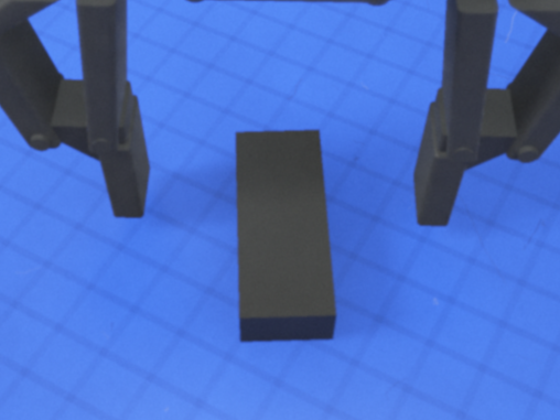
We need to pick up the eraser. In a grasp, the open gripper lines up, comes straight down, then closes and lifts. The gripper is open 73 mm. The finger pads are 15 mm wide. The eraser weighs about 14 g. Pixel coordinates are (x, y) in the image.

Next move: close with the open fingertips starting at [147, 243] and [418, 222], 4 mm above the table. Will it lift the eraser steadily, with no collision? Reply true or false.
true
